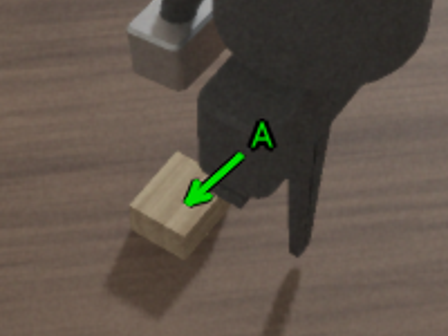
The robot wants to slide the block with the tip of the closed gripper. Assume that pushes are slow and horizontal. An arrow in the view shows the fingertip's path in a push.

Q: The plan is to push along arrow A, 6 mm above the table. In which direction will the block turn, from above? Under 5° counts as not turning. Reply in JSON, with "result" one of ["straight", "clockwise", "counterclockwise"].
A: {"result": "straight"}
